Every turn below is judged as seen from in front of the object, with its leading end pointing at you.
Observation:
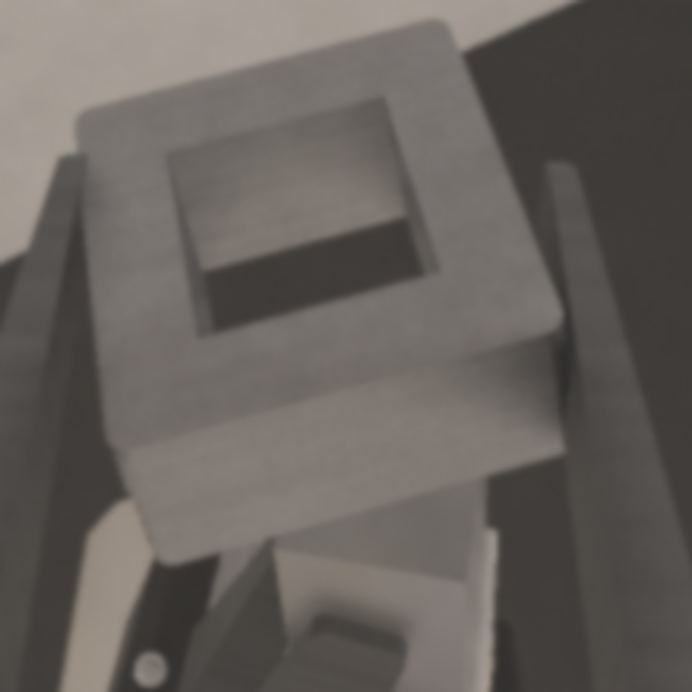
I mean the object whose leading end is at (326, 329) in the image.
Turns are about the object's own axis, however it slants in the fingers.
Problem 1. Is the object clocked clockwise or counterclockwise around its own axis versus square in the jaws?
clockwise
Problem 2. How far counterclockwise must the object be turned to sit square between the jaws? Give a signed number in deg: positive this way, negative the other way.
12
